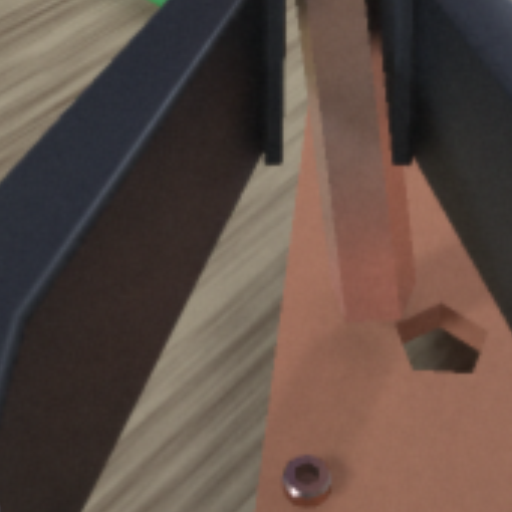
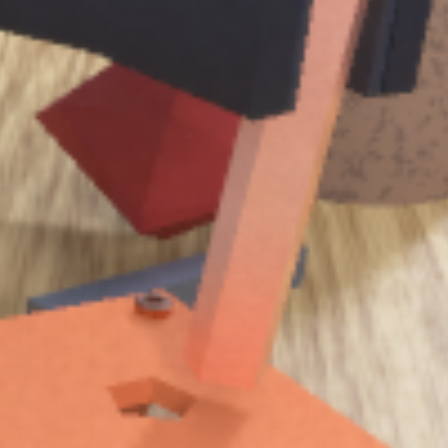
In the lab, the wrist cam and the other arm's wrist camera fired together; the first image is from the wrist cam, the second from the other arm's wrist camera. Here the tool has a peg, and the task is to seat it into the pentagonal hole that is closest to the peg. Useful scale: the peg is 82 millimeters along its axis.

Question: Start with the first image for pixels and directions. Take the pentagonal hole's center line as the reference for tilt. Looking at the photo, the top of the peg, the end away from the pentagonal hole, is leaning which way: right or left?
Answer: left

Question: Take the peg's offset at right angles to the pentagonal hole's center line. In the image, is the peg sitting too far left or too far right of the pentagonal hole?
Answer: Left

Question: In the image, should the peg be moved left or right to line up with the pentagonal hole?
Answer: Right

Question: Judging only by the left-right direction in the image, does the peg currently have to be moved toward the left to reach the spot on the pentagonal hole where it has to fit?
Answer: No

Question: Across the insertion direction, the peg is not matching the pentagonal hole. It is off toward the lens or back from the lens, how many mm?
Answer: Back from the lens, 2.7 mm.
